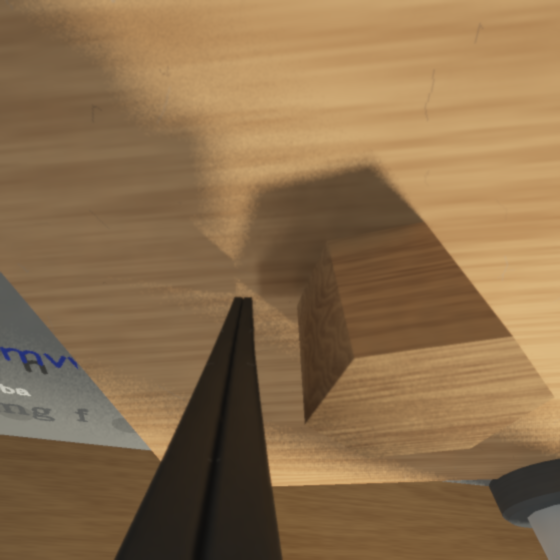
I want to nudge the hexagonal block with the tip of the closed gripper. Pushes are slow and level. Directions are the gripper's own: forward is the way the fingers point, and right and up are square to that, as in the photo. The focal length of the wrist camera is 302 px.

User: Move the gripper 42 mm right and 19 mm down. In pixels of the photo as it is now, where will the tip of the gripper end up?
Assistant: [365, 348]

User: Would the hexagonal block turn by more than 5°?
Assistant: Yes
